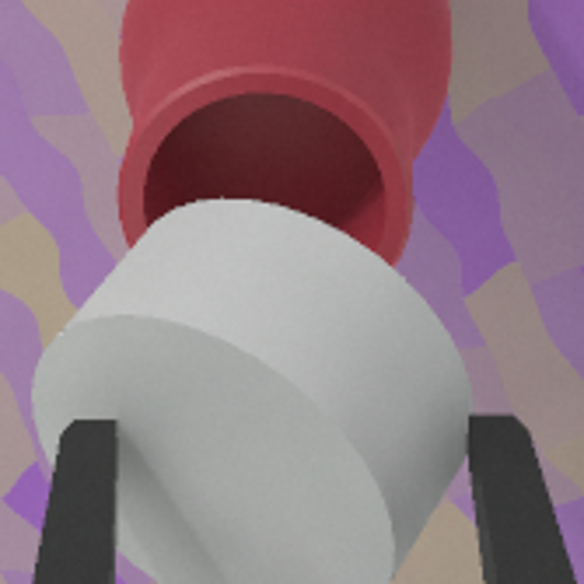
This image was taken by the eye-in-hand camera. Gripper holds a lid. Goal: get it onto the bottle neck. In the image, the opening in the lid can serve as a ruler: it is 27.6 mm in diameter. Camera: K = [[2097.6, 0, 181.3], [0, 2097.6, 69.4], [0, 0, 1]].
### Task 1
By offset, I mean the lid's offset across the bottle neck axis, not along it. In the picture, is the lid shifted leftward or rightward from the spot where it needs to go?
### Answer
It's shifted rightward.
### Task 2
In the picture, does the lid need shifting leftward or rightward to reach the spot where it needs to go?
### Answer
It needs shifting leftward.
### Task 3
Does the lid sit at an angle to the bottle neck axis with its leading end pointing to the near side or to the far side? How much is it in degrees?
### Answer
Near side, 18 deg
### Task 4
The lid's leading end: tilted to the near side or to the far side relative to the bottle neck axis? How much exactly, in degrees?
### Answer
Near side, 18 deg
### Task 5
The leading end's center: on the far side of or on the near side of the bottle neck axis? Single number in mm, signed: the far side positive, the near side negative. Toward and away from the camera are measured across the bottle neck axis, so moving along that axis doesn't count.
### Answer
4
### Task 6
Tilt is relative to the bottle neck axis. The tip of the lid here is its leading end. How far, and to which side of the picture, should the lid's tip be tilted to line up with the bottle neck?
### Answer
23° to the left
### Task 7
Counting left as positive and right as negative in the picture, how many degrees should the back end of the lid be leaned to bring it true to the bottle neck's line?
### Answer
-23°
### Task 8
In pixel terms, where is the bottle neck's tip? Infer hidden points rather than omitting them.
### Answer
(264, 205)
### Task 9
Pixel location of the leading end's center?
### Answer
(296, 355)
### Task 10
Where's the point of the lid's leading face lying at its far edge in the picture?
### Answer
(300, 487)
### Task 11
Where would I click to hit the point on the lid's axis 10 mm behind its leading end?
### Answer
(235, 438)
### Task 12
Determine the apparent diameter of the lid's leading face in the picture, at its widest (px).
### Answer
391 px
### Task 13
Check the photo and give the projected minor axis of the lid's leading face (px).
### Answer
245 px
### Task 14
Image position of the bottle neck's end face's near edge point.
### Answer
(278, 74)
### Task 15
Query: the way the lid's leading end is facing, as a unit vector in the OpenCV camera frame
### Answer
[0.49, -0.54, 0.68]
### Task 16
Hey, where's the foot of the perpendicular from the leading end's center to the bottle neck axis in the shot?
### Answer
(249, 309)
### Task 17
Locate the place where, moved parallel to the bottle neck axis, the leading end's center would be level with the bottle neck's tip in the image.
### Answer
(305, 246)
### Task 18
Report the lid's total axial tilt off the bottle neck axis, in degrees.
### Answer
29 deg
